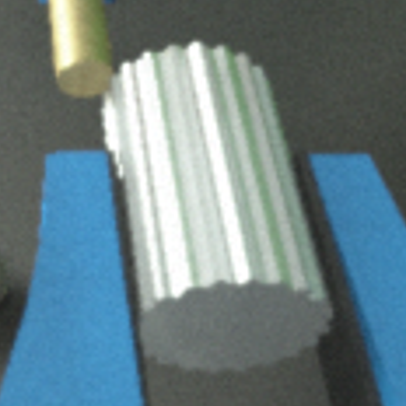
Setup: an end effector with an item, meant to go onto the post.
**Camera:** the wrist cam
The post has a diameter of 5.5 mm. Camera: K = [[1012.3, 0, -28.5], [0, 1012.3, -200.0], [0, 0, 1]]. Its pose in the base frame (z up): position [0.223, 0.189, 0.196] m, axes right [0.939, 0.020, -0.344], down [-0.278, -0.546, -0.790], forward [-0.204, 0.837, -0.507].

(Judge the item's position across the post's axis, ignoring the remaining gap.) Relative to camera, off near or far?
Far
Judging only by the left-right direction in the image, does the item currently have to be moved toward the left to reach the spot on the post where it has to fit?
Yes
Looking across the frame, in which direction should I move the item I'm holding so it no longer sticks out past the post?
To the left.
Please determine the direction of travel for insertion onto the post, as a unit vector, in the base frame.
[0.00, 1.00, 0.06]
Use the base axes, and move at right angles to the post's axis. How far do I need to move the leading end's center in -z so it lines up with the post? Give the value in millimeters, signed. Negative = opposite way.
-5
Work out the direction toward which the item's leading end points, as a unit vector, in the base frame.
[0.01, 1.00, 0.09]
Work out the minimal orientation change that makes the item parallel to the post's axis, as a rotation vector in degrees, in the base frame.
[-1, 0, 0]
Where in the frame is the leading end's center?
(185, 96)
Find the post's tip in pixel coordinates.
(85, 78)
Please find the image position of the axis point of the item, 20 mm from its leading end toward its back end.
(226, 307)
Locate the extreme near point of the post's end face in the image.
(81, 60)
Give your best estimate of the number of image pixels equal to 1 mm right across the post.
10.6
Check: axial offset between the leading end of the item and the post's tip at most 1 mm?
yes
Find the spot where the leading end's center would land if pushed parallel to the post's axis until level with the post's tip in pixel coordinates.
(184, 93)
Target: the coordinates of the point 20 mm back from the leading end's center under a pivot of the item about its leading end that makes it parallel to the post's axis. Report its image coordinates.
(227, 304)
